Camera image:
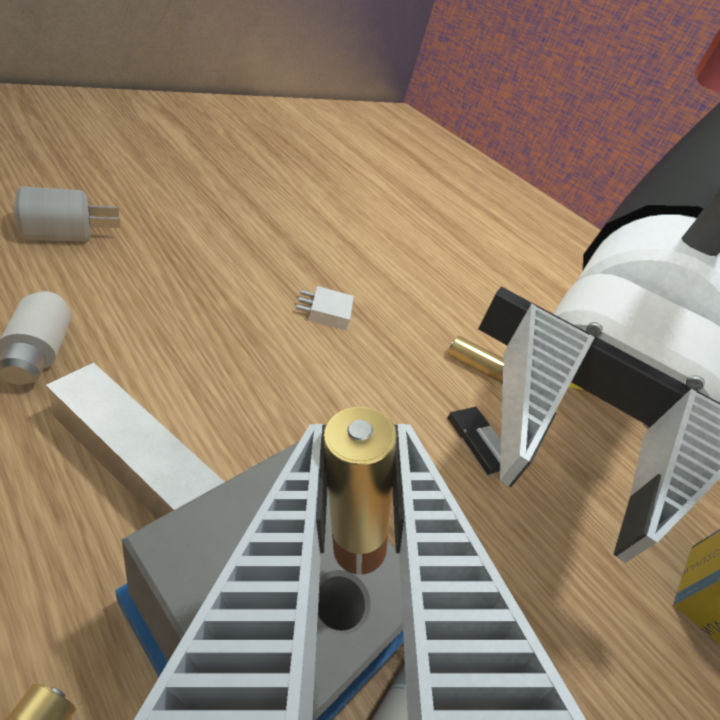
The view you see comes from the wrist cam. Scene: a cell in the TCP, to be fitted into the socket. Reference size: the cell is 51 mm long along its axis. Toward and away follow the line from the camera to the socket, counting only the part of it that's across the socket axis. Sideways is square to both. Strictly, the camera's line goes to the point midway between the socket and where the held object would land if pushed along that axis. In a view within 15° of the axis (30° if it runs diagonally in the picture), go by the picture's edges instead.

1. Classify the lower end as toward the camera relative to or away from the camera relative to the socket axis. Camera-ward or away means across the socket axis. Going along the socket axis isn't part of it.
away

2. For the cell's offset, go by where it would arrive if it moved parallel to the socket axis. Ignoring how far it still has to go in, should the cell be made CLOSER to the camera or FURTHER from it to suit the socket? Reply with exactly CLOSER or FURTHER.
CLOSER

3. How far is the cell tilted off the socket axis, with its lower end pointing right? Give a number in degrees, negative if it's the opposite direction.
13

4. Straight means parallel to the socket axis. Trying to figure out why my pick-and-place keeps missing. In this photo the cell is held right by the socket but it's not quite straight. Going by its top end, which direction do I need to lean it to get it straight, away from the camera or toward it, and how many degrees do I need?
Away from the camera, 8°

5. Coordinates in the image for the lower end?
(360, 548)

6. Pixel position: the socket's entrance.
(341, 600)

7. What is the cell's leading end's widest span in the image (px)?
53 px

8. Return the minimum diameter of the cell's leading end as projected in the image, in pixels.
52 px

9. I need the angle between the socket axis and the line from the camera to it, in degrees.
24°

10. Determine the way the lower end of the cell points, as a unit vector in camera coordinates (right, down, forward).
[0.00, 0.72, 0.69]

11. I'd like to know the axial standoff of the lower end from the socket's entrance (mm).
19.3 mm

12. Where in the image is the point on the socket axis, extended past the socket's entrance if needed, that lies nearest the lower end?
(359, 572)

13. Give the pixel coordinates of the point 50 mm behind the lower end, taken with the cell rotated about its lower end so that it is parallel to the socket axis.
(425, 436)

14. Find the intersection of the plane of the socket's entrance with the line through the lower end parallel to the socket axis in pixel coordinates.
(342, 577)
